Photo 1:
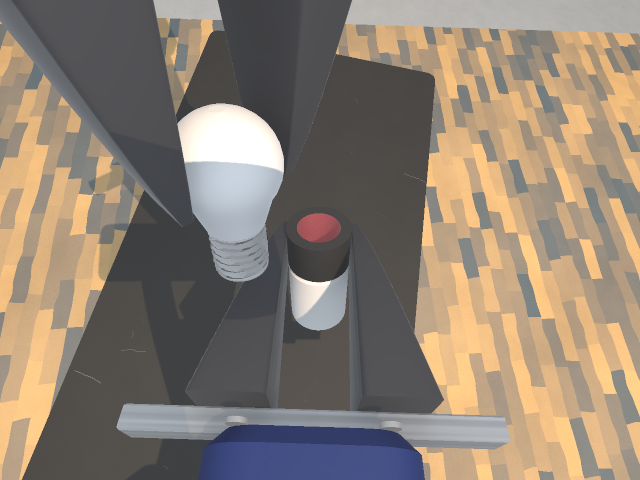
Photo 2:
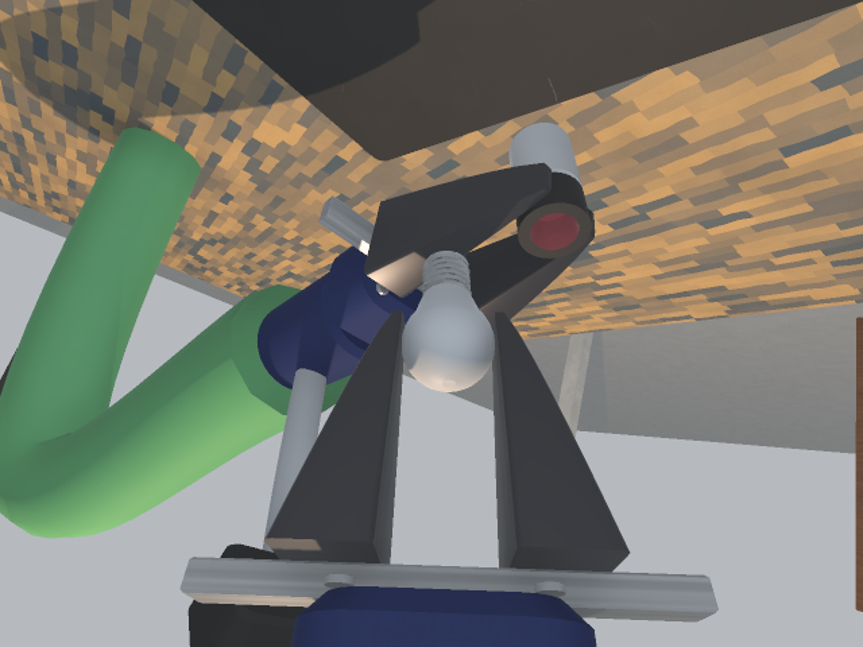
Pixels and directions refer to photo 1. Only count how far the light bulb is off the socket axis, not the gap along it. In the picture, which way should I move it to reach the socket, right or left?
right
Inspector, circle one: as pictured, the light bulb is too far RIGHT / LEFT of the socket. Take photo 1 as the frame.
Left
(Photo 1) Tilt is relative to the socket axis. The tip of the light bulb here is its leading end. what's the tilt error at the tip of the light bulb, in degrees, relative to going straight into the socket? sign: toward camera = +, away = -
+2.0°
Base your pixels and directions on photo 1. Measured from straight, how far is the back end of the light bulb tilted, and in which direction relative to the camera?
2.0°, away from the camera
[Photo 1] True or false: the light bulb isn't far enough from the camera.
True
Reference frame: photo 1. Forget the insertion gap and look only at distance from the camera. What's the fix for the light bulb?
Move it away from the camera.
